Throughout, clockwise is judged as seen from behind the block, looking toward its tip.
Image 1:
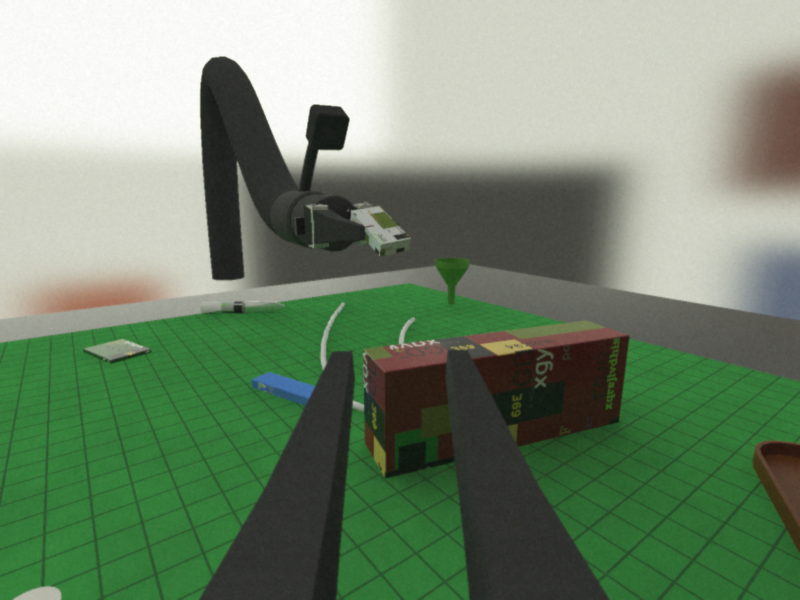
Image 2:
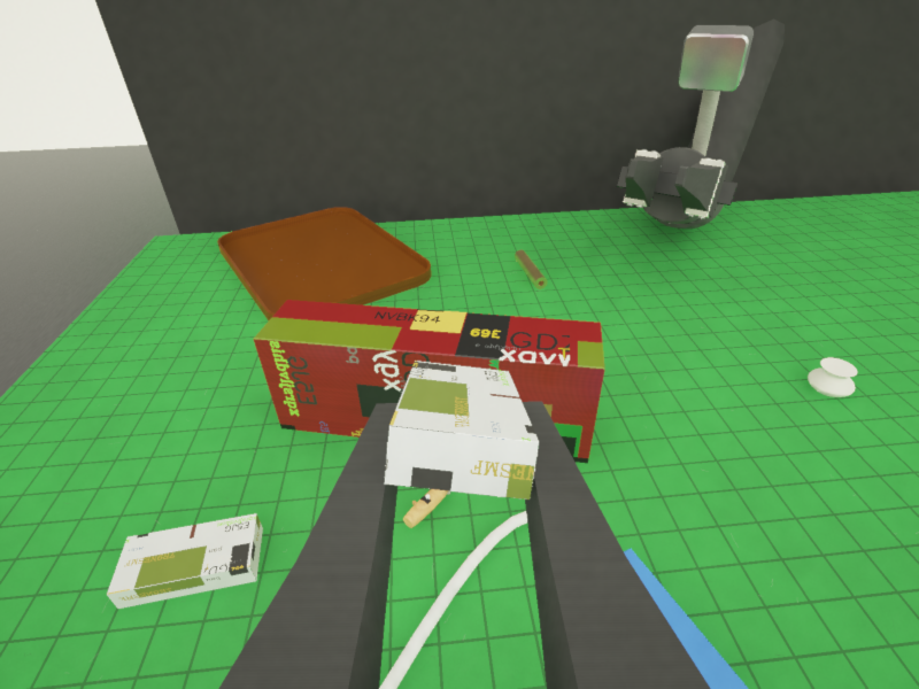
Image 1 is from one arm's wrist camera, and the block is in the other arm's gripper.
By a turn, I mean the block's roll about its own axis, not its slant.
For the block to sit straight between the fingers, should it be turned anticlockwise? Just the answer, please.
Yes
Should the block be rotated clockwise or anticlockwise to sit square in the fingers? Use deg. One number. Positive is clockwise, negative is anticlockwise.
-7
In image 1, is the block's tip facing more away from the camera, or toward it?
Toward
